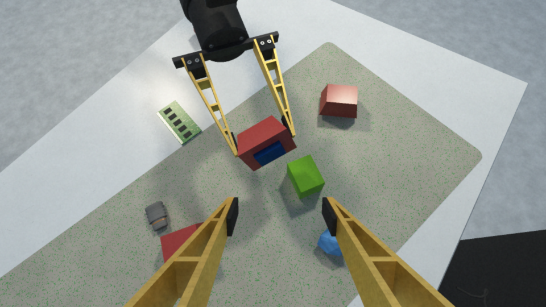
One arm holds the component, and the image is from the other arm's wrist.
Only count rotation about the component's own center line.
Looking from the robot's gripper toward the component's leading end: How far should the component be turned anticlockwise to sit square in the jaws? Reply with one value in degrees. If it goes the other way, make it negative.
18
